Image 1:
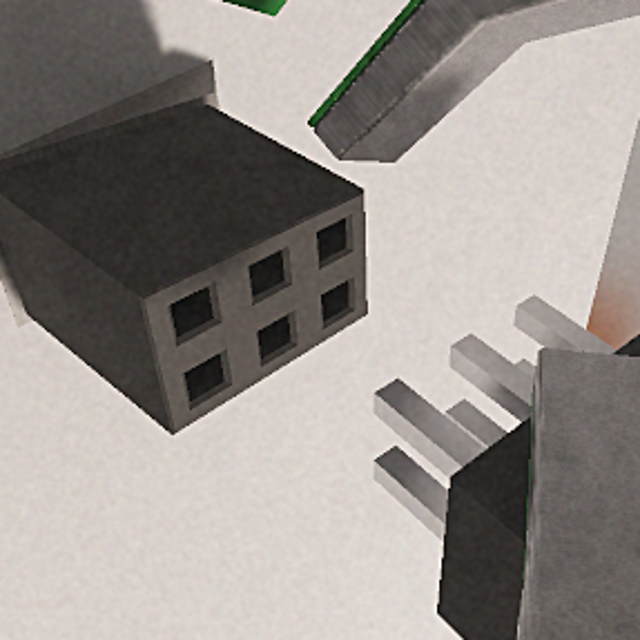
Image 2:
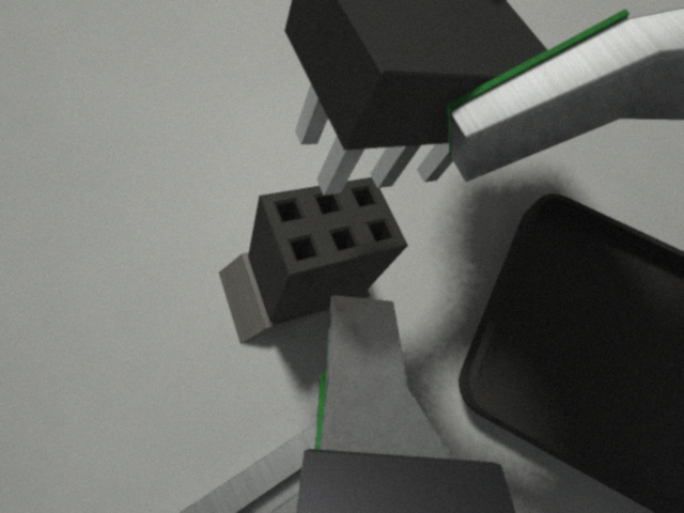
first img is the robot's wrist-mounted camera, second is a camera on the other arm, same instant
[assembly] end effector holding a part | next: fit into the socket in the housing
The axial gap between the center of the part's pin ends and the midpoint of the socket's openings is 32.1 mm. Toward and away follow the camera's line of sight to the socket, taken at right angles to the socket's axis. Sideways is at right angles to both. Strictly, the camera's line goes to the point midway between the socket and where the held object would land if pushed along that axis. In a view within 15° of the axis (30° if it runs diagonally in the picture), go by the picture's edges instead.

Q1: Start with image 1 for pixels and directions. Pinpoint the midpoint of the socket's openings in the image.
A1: [274, 308]

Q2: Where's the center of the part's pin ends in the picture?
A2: [456, 382]

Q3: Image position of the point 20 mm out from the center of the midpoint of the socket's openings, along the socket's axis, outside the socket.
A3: [371, 373]

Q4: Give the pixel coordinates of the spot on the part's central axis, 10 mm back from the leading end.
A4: [512, 426]

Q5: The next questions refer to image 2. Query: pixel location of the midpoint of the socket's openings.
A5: [336, 220]

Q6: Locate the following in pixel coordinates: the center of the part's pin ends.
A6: [369, 157]

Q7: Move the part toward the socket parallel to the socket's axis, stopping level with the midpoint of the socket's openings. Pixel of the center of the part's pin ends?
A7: [329, 233]

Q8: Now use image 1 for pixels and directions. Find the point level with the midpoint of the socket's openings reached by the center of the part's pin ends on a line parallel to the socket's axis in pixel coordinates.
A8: [292, 278]

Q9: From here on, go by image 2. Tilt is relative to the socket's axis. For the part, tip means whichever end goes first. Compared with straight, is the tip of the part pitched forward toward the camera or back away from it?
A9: The tip is pitched forward toward the camera.

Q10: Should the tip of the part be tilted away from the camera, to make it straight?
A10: Yes

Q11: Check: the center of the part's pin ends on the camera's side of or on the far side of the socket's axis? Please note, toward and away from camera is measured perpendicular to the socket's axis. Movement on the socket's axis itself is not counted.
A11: camera's side

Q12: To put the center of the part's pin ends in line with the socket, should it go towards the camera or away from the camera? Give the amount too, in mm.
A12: away, 5 mm

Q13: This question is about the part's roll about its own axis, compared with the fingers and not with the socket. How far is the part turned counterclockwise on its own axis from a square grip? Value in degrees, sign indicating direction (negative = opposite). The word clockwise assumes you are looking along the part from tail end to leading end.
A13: 0
